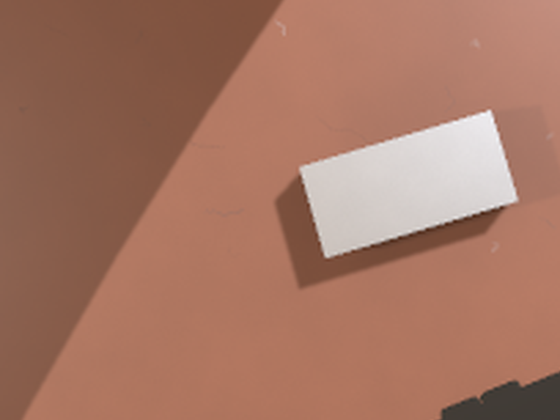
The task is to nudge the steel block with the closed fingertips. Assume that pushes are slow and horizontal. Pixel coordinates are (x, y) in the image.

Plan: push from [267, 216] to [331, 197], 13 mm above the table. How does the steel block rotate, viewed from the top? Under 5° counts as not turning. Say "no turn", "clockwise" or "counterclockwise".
no turn
